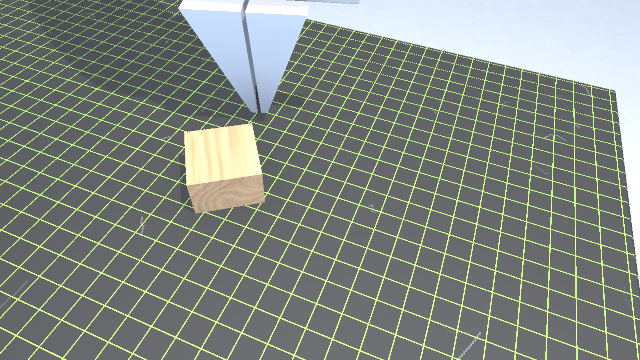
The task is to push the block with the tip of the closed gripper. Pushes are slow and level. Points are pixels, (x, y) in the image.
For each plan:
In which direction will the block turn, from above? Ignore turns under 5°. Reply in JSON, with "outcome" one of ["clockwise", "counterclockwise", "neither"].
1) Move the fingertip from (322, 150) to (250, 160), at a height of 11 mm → {"outcome": "neither"}
